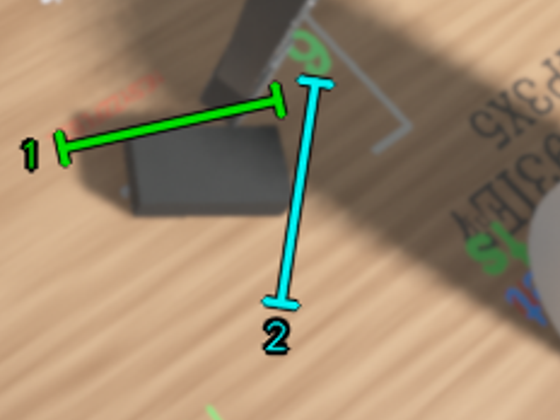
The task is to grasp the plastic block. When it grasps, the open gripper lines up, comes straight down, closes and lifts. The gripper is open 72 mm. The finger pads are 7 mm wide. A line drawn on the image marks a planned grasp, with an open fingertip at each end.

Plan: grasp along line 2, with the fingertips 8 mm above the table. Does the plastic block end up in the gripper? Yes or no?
No
